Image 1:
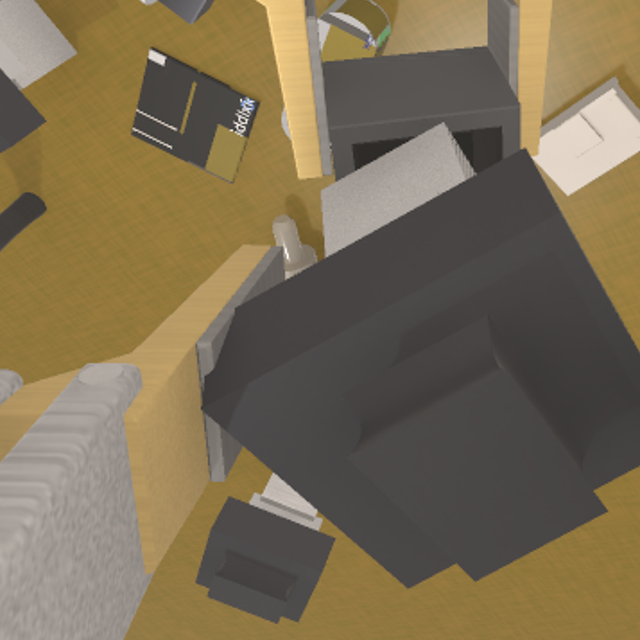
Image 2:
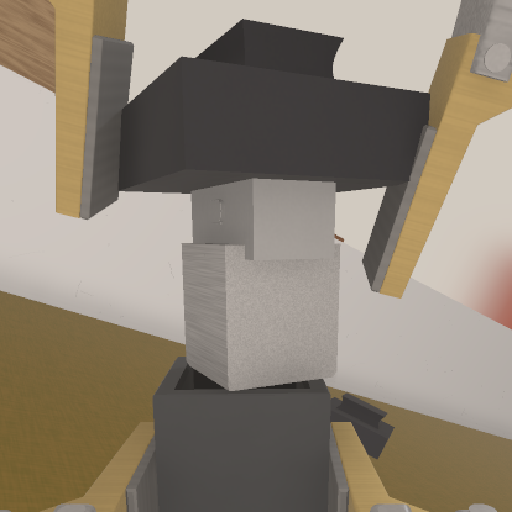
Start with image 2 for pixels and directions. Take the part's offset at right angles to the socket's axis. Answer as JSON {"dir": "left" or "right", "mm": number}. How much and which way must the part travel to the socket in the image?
{"dir": "left", "mm": 3.6}
